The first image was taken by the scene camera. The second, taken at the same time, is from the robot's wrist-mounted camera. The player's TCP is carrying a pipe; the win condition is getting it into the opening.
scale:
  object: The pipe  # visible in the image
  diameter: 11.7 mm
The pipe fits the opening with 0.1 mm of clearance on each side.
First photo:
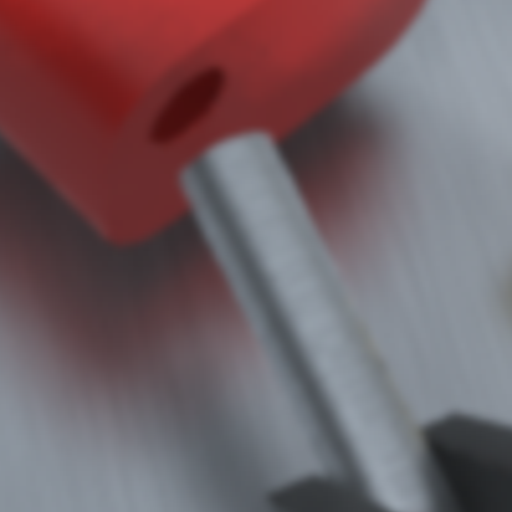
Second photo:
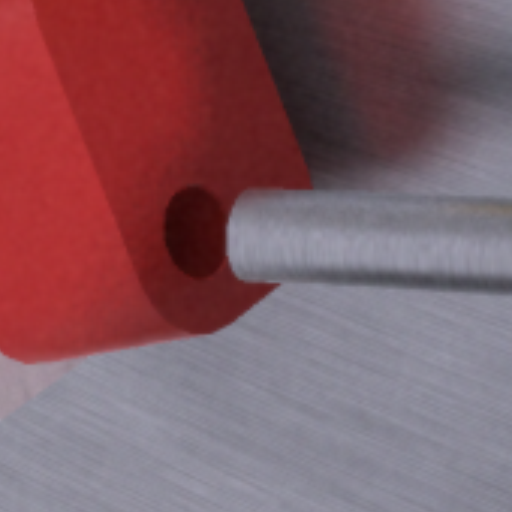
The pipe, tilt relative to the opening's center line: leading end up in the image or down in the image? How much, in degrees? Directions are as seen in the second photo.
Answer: up, 13 deg
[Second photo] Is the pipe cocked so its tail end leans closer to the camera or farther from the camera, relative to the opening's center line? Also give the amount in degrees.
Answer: farther, 13 deg
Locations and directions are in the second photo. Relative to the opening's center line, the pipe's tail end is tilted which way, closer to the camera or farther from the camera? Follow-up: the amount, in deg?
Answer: farther, 13 deg
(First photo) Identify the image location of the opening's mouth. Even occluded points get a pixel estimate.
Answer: [189, 107]
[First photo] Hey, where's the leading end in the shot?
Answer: [224, 160]
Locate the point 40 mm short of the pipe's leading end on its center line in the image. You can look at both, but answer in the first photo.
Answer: [377, 462]
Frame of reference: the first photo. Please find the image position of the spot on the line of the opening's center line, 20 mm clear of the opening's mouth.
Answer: [306, 218]
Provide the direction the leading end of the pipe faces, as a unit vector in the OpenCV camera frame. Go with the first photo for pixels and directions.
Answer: [-0.43, -0.85, 0.29]
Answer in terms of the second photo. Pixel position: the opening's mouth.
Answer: [198, 231]
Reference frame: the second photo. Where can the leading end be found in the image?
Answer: [249, 234]
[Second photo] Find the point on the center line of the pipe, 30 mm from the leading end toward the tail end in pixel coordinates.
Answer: [468, 244]
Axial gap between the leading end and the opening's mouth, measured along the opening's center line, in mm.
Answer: 8.1 mm
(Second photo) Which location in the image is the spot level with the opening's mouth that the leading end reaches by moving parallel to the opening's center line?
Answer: [204, 244]
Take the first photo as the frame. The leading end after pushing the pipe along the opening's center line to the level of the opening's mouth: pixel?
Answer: [177, 116]
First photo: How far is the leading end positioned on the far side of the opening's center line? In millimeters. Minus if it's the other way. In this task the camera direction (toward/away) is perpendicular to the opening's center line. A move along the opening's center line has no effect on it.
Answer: -0.7
